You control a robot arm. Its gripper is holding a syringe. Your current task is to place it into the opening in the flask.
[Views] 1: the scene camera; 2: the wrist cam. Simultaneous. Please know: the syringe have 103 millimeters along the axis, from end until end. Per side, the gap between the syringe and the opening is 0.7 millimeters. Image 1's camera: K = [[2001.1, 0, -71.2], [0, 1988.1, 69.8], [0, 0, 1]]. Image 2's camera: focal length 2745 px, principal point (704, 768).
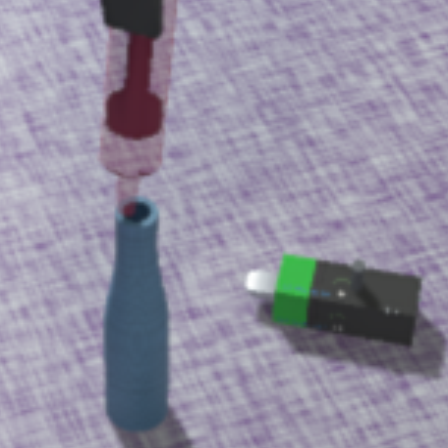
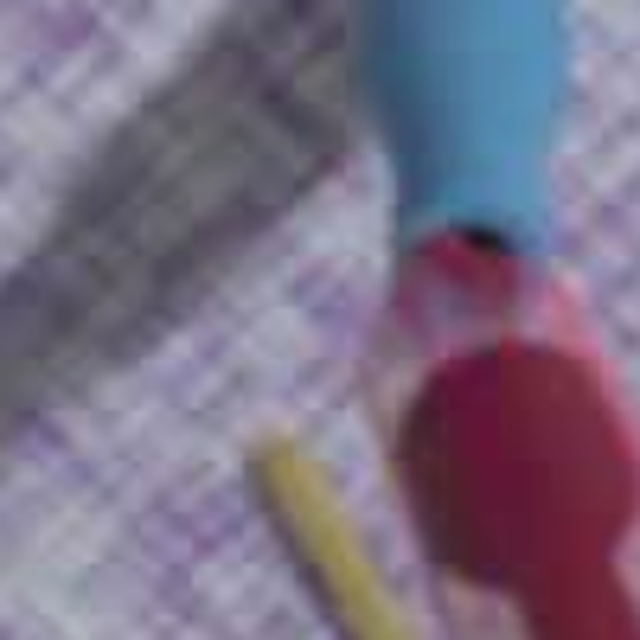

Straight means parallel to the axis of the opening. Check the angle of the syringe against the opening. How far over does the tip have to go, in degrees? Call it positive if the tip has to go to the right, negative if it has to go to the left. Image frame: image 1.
+4°

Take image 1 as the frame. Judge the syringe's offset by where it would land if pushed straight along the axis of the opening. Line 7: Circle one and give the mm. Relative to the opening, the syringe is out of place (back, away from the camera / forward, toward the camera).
Forward, toward the camera, 1.5 mm

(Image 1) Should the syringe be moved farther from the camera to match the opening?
Yes

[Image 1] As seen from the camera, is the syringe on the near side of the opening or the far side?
near

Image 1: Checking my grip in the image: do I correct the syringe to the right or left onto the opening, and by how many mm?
Right, 2.7 mm

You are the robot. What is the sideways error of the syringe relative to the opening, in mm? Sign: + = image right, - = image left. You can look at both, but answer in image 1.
-2.7 mm

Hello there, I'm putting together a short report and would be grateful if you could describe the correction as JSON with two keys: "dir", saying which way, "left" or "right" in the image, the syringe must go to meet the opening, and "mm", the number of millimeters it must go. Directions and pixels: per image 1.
{"dir": "right", "mm": 2.7}

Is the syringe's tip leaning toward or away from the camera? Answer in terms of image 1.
It's leaning toward the camera.
